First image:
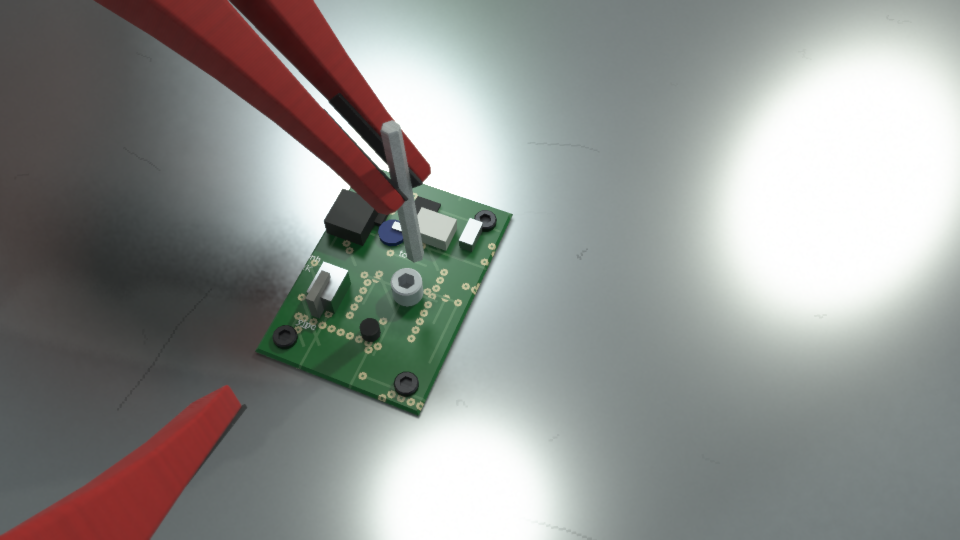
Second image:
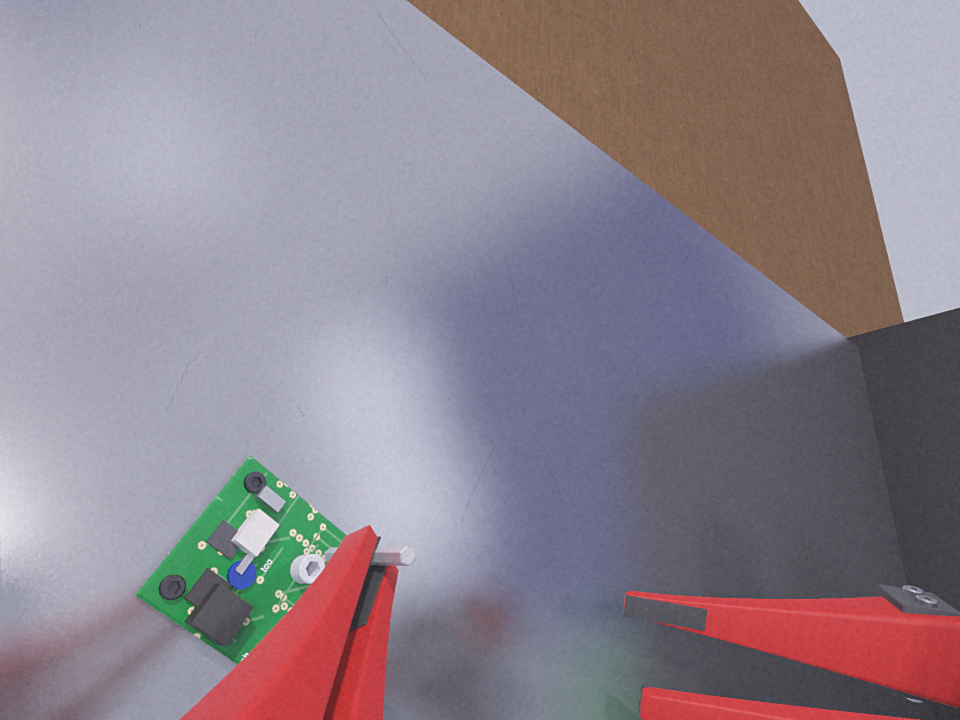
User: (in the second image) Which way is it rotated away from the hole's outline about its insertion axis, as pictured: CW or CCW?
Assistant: CW

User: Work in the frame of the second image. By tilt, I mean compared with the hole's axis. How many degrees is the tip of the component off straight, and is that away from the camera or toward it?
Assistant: 6°, away from the camera

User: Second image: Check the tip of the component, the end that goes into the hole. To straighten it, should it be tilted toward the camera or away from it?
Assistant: Toward the camera

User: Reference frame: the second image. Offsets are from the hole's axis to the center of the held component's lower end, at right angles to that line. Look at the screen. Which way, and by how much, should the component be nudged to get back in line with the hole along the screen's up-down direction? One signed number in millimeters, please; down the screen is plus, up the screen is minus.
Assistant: +3 mm

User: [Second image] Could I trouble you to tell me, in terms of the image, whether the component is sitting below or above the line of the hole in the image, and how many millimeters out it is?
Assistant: Above, 3 mm

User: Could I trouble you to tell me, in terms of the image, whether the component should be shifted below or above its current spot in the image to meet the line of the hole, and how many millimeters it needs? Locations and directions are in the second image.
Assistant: Below, 3 mm

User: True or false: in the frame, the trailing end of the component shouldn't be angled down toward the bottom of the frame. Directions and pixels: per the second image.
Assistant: True

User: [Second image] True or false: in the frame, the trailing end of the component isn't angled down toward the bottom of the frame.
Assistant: False
